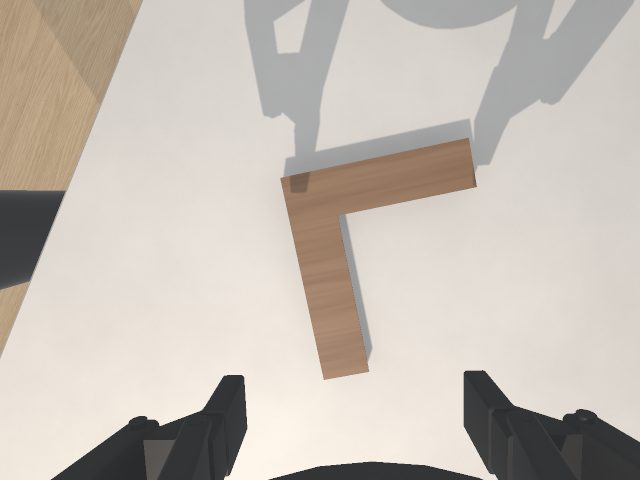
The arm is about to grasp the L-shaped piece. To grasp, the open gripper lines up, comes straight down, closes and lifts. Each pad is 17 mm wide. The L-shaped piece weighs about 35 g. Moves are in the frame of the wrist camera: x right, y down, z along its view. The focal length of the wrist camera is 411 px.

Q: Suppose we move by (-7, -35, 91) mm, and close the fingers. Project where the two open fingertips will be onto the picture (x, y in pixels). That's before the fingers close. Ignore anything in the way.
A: (263, 275) and (392, 271)

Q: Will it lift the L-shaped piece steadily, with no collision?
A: Yes

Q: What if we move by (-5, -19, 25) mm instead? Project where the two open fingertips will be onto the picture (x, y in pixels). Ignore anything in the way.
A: (245, 328) and (427, 323)

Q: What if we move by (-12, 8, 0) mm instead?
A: (208, 426) and (424, 423)

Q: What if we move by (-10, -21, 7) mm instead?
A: (220, 335) and (426, 330)

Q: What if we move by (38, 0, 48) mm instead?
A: (349, 360) and (510, 356)
